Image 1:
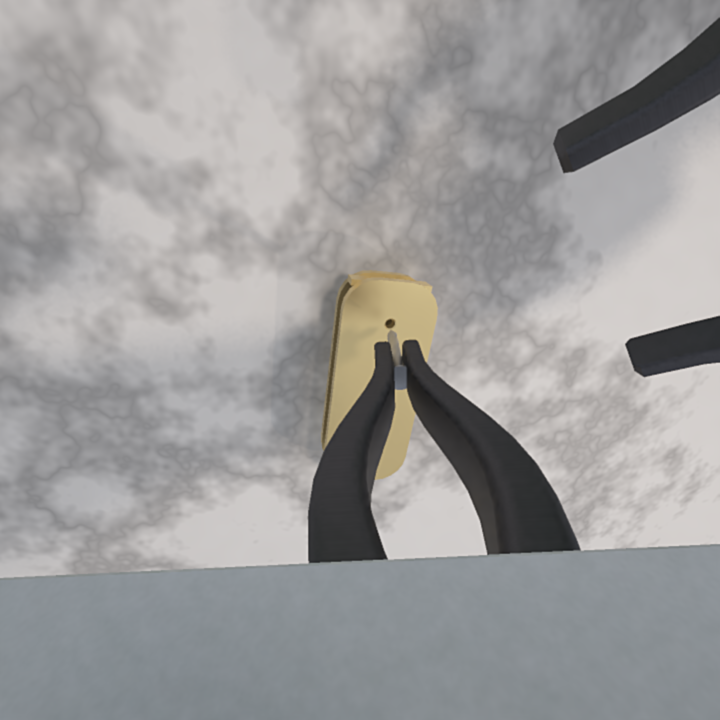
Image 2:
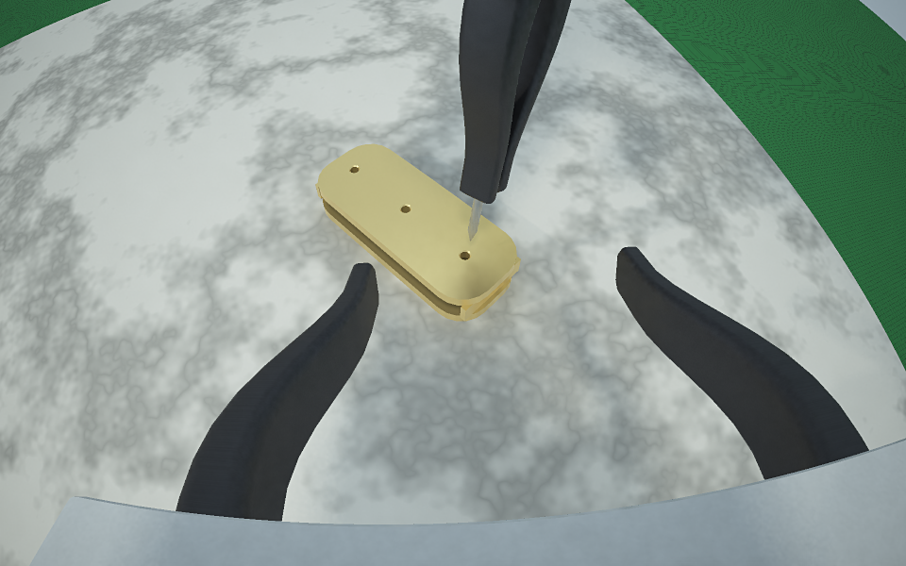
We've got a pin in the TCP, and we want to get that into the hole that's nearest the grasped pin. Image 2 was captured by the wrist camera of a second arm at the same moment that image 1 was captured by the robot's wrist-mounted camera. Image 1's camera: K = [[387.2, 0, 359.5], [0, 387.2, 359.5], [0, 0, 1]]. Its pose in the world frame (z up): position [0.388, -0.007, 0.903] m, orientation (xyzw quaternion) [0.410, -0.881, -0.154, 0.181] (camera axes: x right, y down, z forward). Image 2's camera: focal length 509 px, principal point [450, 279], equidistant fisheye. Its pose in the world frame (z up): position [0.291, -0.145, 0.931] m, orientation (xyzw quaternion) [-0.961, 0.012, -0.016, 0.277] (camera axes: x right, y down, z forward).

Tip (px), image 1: [390, 330]
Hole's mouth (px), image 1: [390, 324]
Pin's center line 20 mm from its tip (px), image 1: [394, 348]
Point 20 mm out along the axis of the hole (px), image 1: [402, 339]
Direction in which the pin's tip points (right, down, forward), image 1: [0.00, -0.44, 0.90]
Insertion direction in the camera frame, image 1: [-0.19, -0.42, 0.89]
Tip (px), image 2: [470, 240]
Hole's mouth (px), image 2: [465, 255]
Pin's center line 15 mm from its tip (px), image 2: [475, 216]
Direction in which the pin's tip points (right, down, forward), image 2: [-0.12, 0.66, 0.74]
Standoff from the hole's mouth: 0.95 cm
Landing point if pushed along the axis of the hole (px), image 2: [469, 252]
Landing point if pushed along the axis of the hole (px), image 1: [385, 323]
